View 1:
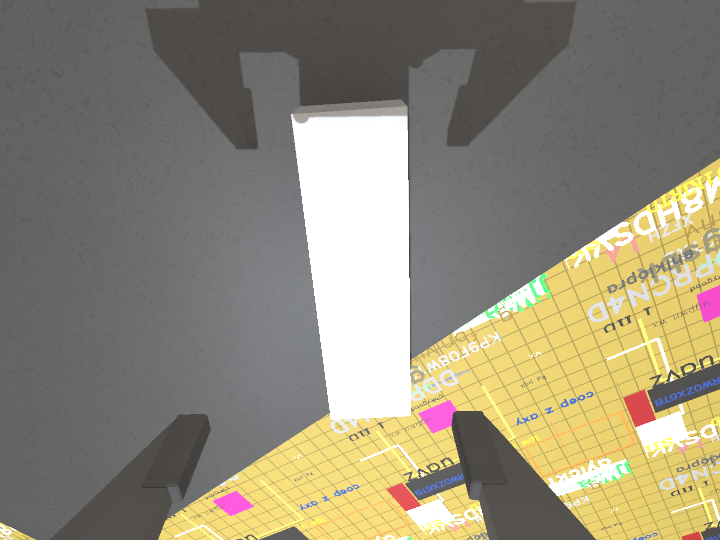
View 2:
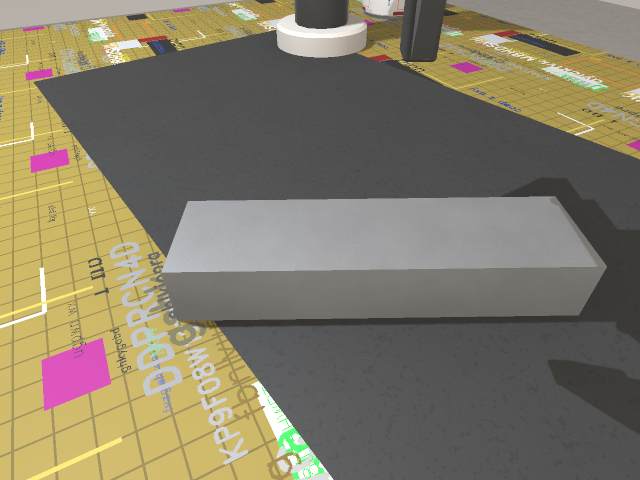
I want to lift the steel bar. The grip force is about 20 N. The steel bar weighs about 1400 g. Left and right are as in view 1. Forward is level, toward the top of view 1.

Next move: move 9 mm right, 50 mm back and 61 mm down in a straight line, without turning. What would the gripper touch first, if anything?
Nothing
